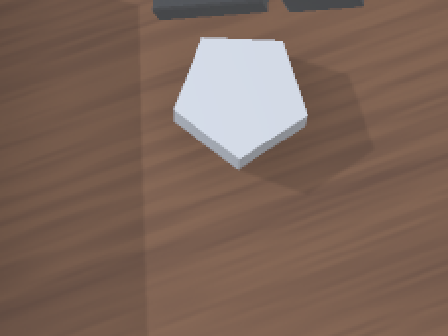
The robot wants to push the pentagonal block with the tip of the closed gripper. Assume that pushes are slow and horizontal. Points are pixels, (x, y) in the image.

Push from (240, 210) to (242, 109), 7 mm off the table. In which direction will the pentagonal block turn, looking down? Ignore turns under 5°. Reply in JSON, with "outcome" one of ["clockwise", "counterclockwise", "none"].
{"outcome": "none"}

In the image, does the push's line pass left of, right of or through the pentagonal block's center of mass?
Through it

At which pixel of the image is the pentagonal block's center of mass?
(240, 97)
